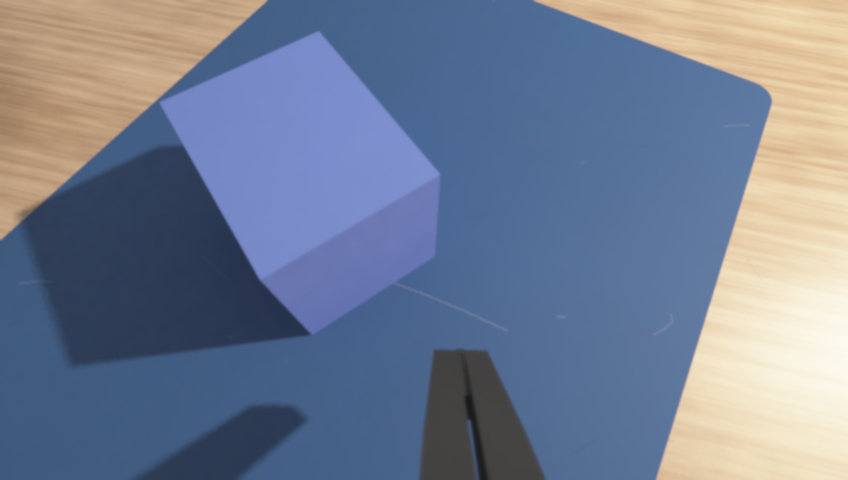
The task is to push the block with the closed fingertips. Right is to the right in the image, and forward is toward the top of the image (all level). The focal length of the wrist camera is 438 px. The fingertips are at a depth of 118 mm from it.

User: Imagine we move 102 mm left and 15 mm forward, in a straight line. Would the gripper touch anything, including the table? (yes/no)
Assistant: no
